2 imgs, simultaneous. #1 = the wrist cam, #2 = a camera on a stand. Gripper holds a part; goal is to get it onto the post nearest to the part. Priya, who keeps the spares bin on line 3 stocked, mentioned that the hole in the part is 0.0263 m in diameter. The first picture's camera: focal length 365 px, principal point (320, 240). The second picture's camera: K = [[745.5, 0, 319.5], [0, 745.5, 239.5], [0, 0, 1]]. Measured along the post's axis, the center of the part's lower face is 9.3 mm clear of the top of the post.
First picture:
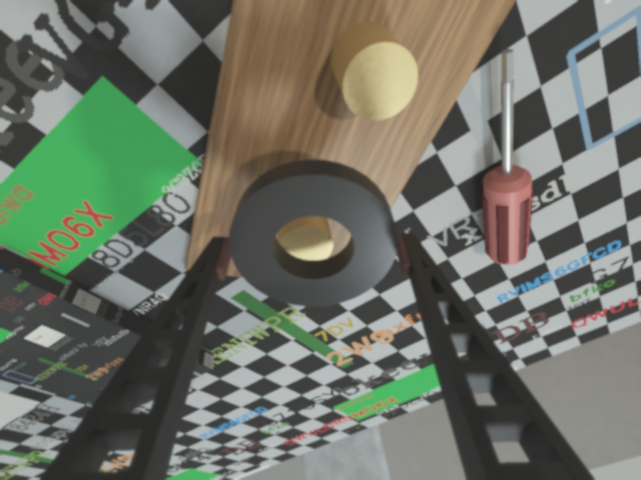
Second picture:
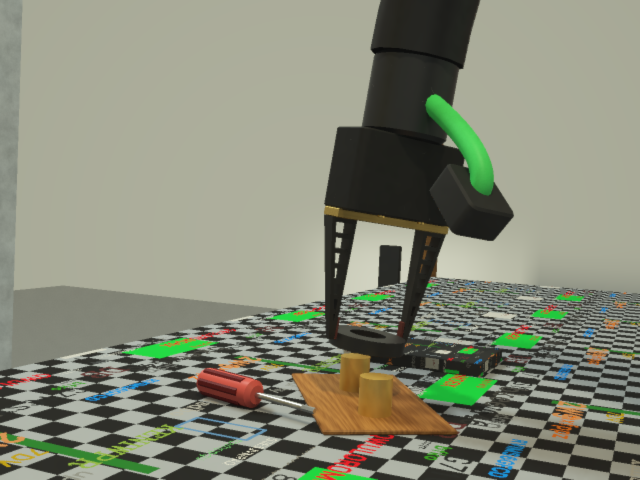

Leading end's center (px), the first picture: (313, 231)
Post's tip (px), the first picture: (305, 247)
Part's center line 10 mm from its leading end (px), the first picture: (313, 249)
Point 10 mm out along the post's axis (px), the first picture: (308, 265)
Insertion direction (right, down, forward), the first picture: [-0.12, -0.67, 0.74]
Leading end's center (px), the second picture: (365, 347)
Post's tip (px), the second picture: (355, 356)
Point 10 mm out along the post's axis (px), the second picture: (356, 342)
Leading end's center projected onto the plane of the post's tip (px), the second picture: (364, 360)
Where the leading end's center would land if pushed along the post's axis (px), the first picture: (310, 214)

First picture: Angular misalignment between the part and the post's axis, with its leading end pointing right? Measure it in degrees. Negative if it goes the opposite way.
+5

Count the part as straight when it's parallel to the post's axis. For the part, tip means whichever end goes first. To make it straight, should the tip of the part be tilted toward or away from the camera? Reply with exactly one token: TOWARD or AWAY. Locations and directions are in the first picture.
TOWARD

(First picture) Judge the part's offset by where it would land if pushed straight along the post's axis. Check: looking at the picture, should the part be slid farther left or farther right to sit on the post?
Farther left

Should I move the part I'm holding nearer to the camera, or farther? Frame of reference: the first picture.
I should move it farther.

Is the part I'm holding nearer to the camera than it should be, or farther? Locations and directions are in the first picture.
It's nearer than it should be.
